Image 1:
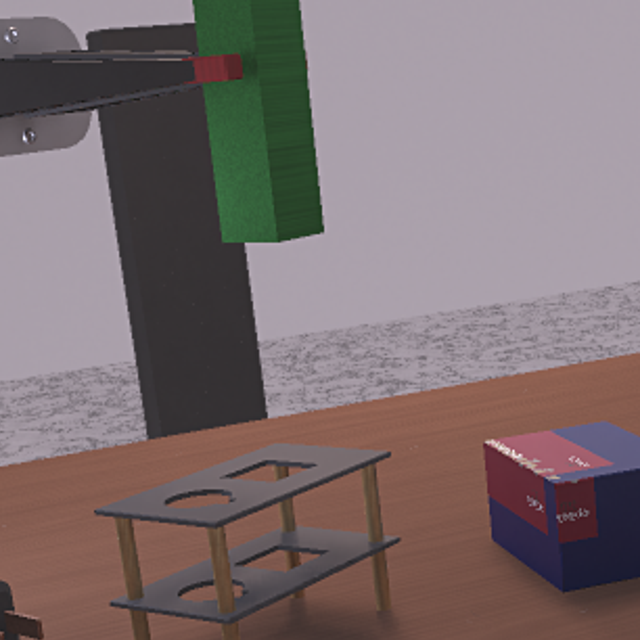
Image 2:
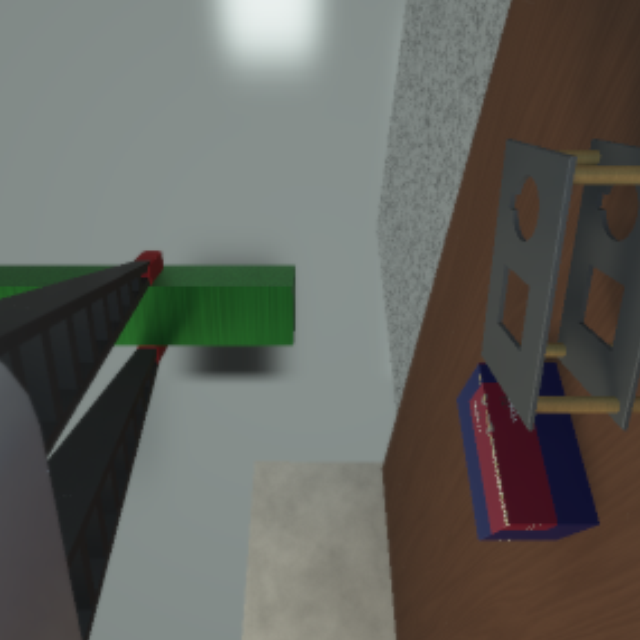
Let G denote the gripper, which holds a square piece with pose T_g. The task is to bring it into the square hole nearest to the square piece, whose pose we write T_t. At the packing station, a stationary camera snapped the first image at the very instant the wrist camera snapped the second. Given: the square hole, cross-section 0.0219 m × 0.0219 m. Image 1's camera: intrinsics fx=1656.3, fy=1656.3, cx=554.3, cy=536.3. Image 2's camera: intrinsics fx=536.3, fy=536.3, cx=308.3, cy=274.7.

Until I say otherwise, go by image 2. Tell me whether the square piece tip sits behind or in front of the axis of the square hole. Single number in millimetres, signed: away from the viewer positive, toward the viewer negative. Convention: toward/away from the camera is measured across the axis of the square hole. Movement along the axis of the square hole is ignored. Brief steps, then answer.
Image 2: tip at (294, 304), square hole at (512, 306)
Image 1: tip at (273, 237), square hole at (270, 470)
Let g be the gap along the axis, d the offset away from image 2's camera, and s the offset downward in image 2
s ≈ -0.6 mm
In image 2 it looks 71.0 mm out along the axis: 0.94 g + 0.35 d = 71.0
In image 1 it looks 10.1 mm across the axis (right is positive): 0.94 d + 0.34 s = 10.1
Solving: g = 71.5 mm, d = 11.0 mm
Final answer: 11.0
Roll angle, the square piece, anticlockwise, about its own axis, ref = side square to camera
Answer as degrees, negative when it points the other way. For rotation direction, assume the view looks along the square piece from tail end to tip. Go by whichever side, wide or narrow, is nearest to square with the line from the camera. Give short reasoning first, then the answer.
Across its tip, its midline runs from (293, 275) to (294, 331)
Square to the camera, that would run from (294, 273) to (294, 334)
So it's rolled about 22° clockwise
Final answer: -22
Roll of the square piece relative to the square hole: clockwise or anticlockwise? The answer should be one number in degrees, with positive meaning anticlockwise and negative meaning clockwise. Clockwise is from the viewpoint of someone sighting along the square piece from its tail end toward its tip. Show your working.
Across its tip, its midline runs from (293, 275) to (294, 331)
Matched to the square hole, that would run from (293, 275) to (294, 331)
So it's rolled about 0°
Final answer: 0
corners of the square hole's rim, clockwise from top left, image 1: (219, 477), (266, 459), (319, 464), (273, 482)
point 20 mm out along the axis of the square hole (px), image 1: (261, 408)
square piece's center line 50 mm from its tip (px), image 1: (253, 63)
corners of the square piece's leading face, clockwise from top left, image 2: (295, 265), (295, 319), (293, 345), (292, 286)
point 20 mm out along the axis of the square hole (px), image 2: (450, 306)
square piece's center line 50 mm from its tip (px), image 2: (151, 304)
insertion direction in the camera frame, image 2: [1.00, 0.00, -0.01]
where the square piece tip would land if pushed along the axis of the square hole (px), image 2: (500, 304)
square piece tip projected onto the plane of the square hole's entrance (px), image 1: (303, 470)
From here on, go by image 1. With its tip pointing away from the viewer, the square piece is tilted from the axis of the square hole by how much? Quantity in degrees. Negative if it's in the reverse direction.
0
